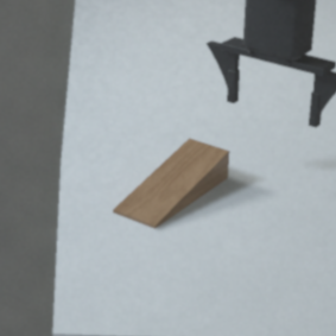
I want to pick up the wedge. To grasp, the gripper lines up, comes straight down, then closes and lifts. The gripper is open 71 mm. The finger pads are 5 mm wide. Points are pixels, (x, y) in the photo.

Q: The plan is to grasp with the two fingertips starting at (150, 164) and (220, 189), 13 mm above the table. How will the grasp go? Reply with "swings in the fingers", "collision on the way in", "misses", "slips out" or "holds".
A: holds
